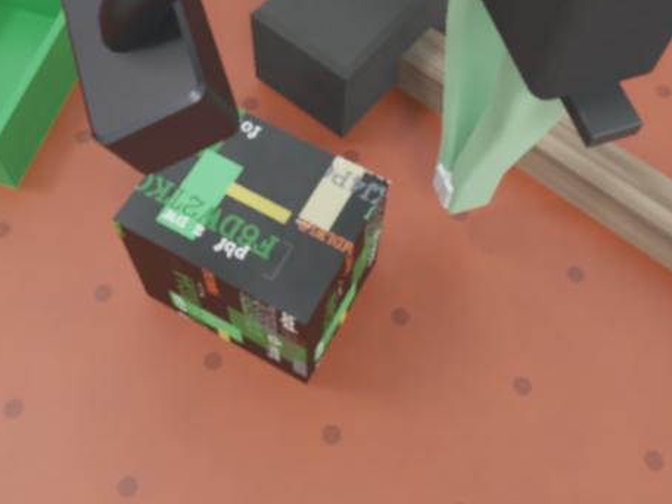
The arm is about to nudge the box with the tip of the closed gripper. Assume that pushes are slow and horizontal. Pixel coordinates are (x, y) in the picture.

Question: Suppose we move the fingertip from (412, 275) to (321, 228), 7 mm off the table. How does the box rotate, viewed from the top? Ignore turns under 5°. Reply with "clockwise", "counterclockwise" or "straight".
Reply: counterclockwise

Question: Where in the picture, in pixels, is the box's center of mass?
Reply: (258, 243)

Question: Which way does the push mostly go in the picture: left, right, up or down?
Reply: left
